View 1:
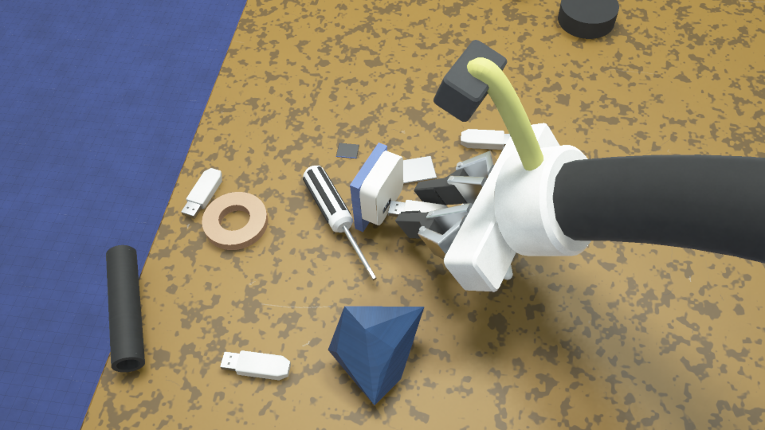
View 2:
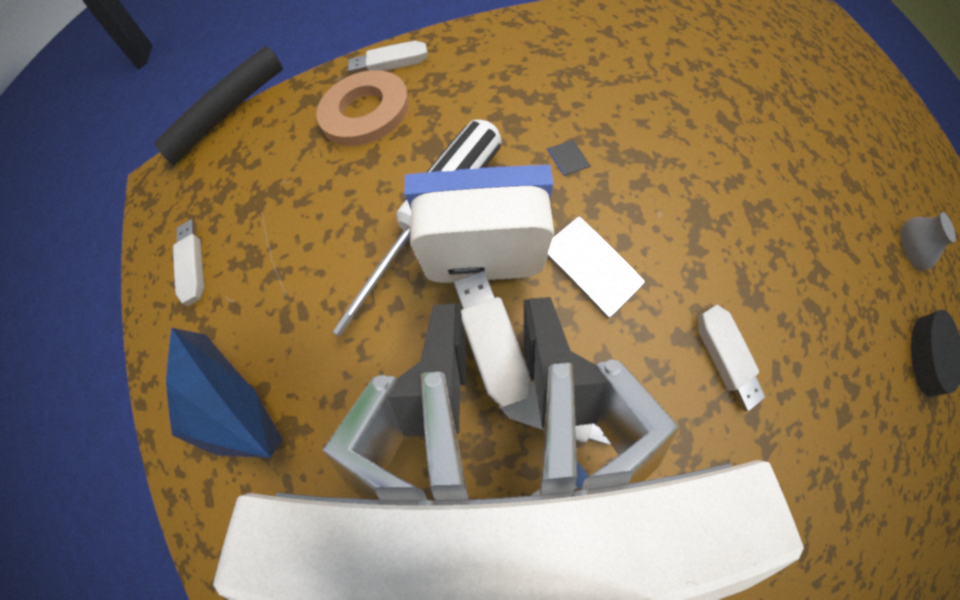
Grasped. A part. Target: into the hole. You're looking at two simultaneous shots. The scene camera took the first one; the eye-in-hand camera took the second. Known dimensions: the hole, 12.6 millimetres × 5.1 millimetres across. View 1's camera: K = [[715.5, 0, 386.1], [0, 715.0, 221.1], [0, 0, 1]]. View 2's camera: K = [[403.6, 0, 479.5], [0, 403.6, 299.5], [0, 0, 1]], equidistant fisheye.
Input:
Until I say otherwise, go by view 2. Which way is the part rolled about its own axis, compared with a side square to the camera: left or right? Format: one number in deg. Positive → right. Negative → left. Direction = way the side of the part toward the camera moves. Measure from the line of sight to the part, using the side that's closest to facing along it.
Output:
3
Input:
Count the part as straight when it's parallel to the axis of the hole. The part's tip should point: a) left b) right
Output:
b
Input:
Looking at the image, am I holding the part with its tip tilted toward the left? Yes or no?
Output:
Yes
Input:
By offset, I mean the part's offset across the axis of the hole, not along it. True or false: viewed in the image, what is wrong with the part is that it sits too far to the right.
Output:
True
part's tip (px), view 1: (389, 208)
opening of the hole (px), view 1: (387, 205)
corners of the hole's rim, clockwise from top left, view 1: (390, 198), (390, 201), (383, 213), (383, 209)
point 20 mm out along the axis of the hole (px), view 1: (409, 215)
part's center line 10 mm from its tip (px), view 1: (401, 209)
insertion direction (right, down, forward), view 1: [-0.89, -0.36, 0.28]
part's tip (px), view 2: (469, 277)
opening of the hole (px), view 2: (466, 270)
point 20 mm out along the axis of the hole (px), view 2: (469, 323)
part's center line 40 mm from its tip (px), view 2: (506, 378)
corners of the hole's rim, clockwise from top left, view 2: (448, 269), (483, 267), (483, 272), (450, 274)
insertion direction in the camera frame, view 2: [-0.06, -0.96, 0.29]
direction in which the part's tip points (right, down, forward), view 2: [-0.33, -0.90, 0.29]
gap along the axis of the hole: 1.8 mm
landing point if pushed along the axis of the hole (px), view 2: (469, 273)
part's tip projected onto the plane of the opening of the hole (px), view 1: (387, 207)
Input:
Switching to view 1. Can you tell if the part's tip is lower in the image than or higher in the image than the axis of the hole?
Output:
lower
